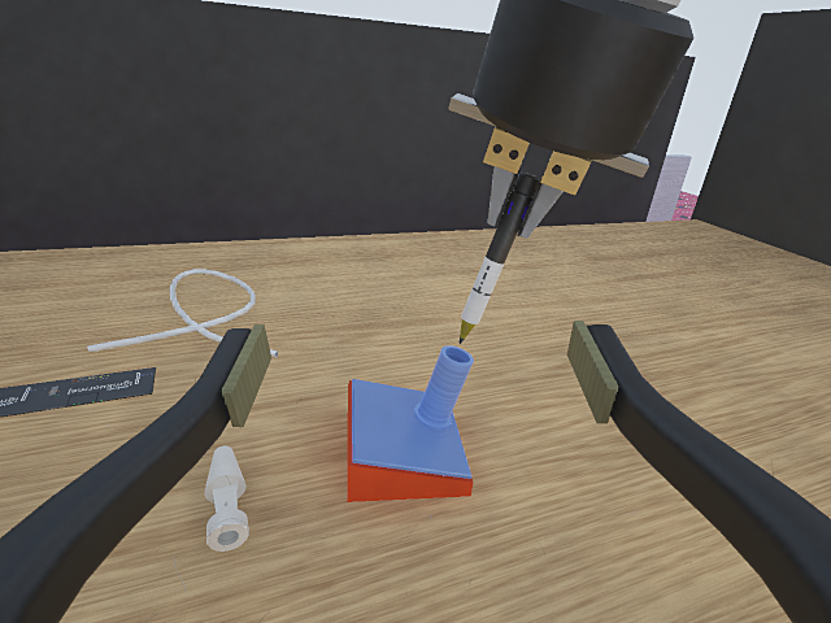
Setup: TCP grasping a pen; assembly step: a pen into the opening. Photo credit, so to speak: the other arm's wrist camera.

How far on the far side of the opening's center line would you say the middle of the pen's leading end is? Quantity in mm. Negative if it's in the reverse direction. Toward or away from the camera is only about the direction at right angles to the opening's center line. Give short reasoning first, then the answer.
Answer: Leading end at [459, 343], opening at [457, 355]
Gap along the axis ≈ 2.7 mm
Pushed straight in, it lands at [458, 347]
Its miss has a component of 7.8 px away from the camera
Scale that way ≈ 0.8 px/mm
Offset = 7.8 / 0.8 = 9.8 mm
So: 9.8

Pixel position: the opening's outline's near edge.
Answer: [455, 361]

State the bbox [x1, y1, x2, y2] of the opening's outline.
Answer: [445, 347, 469, 363]

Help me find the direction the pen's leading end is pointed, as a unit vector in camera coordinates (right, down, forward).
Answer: [-0.32, 0.87, 0.38]

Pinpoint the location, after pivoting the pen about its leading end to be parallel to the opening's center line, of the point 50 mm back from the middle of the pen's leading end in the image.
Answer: [491, 265]

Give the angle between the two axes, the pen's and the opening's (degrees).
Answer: 2°
